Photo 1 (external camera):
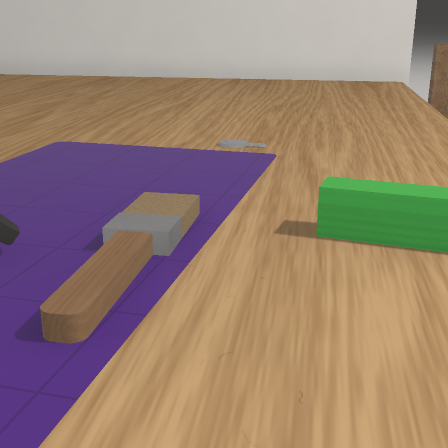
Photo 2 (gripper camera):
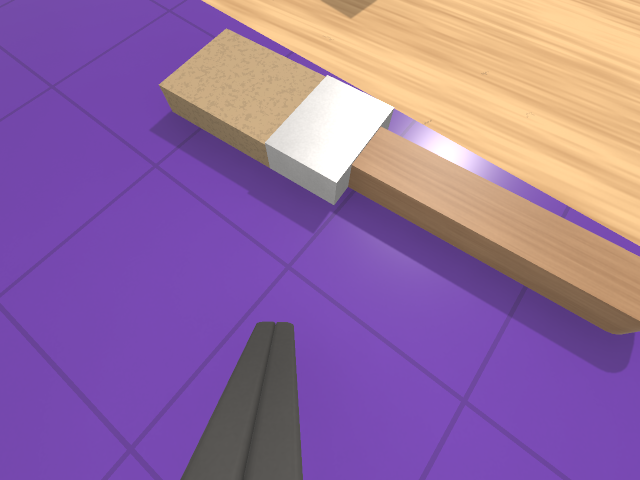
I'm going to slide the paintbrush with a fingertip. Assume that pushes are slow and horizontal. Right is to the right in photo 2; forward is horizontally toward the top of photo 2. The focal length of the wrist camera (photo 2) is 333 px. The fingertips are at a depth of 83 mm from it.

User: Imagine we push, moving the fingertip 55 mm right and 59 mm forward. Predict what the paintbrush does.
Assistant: It slides, and turns counterclockwise by about 20° (seen from above).
